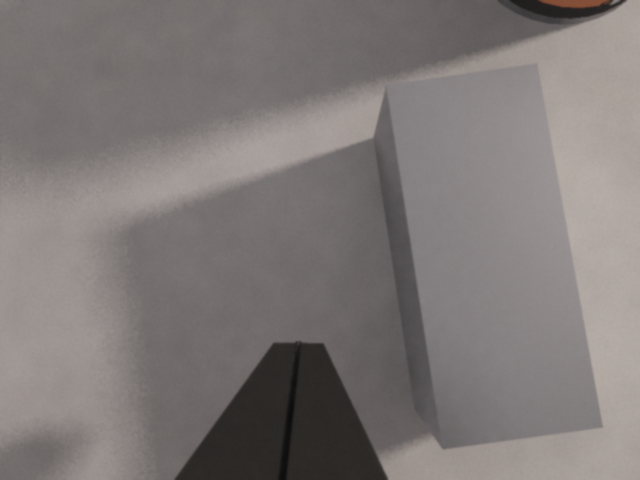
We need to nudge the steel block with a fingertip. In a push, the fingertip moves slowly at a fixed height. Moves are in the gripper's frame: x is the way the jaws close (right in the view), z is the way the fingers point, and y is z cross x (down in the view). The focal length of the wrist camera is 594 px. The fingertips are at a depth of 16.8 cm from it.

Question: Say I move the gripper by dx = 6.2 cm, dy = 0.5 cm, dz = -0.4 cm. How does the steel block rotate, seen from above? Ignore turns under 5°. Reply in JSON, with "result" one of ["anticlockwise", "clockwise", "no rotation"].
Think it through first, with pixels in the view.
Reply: The push goes from (299, 350) to (519, 376).
In the view, it goes mostly right.
The center of mass is at (468, 257). Projected to the push's height, it's at (485, 252).
The push's line passes below the center of mass.
Pushing right, below the center of mass, turns it counterclockwise.
Answer: {"result": "anticlockwise"}
